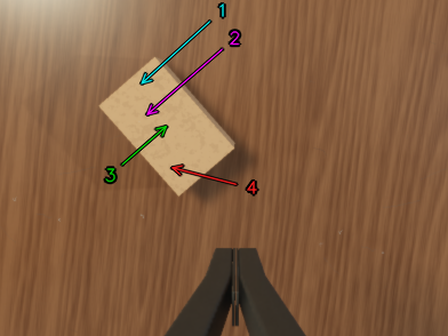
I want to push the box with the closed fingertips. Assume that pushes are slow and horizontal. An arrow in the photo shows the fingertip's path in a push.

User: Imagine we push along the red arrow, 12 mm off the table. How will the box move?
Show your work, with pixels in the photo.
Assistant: The push goes from (236, 184) to (172, 167).
In the photo, it goes mostly left.
The center of mass is at (170, 125).
The push's line passes below the center of mass.
Pushing left, below the center of mass, turns it clockwise.
Answer: It slides, and turns clockwise by about 25° (seen from above).
